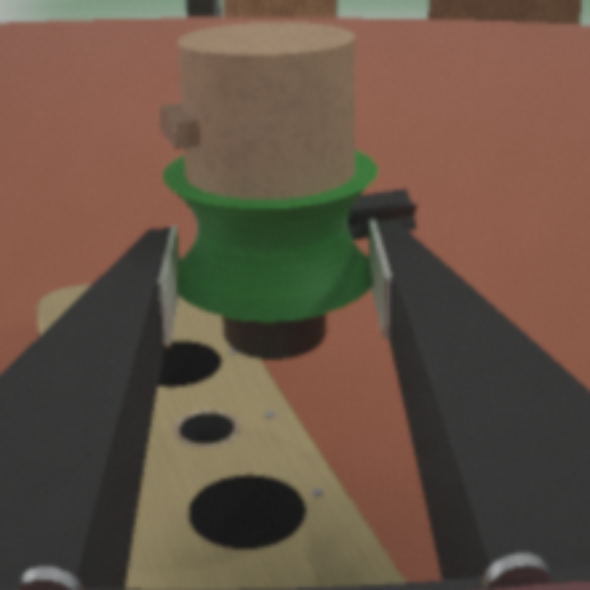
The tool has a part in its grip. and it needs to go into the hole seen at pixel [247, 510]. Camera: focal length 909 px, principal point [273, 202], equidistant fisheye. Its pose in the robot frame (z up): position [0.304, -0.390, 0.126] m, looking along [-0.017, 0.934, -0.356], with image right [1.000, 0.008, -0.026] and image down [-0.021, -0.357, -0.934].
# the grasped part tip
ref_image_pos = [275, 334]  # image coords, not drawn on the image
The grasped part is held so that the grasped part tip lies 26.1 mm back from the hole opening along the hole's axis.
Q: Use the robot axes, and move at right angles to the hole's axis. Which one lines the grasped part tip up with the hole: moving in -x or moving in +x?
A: -x

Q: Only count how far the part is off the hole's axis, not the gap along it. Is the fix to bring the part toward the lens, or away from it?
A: Toward the lens, 15.5 mm.

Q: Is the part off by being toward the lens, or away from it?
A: Away from the lens, 15.5 mm.

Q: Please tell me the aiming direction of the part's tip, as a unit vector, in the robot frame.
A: [0.00, 0.00, -1.00]

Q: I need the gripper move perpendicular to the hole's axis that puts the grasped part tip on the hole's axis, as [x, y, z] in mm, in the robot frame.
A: [-5.4, -15.8, 0.0]

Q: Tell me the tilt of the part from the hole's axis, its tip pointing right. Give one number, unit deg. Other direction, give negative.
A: 0

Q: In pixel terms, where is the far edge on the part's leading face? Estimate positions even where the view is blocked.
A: [273, 311]

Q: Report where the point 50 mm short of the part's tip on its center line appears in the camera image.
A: [266, 46]

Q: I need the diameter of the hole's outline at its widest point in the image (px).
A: 119 px

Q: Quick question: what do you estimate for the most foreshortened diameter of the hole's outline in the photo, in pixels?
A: 75 px

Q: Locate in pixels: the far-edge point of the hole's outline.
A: [246, 474]

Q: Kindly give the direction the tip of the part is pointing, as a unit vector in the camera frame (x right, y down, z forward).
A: [0.03, 0.93, 0.36]

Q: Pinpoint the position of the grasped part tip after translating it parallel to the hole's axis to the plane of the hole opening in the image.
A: [278, 455]
